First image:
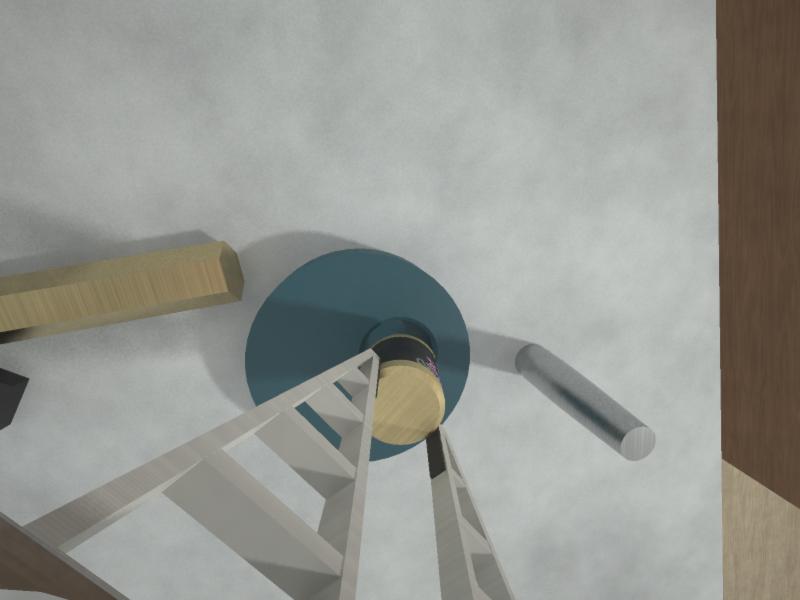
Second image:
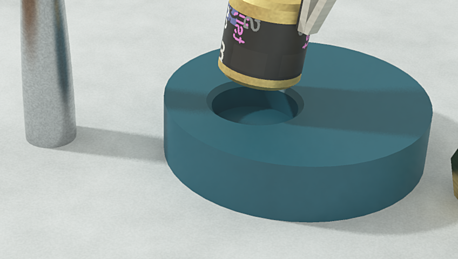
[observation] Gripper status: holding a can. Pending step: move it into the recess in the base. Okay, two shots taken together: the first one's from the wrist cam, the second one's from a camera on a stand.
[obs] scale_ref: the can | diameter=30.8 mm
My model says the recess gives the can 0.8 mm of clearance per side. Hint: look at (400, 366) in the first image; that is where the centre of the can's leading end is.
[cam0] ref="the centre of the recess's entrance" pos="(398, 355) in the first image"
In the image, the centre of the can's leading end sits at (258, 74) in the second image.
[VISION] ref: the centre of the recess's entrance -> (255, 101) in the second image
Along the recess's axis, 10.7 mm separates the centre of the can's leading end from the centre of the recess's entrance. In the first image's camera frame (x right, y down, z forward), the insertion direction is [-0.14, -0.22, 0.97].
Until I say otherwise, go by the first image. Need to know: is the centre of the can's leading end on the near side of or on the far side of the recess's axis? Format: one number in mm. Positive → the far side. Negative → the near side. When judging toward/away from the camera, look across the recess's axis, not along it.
0.4
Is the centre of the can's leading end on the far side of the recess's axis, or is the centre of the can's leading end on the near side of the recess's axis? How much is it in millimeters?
0.4 mm to the far side
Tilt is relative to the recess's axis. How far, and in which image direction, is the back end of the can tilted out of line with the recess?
8° to the left
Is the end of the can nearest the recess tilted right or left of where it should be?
right
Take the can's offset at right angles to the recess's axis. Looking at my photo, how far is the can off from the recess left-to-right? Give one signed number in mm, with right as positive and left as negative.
-0.9 mm
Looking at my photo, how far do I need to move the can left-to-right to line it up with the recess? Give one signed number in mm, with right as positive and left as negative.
+0.9 mm
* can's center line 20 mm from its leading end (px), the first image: (400, 390)
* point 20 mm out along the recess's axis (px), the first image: (405, 374)
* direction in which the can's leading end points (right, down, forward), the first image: [0.00, -0.27, 0.96]
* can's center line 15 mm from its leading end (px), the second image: (265, 37)
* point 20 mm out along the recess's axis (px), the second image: (257, 52)
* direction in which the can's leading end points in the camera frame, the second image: [-0.16, 0.88, 0.44]
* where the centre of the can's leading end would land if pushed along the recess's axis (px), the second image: (257, 100)
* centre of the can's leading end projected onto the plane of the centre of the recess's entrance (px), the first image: (397, 356)
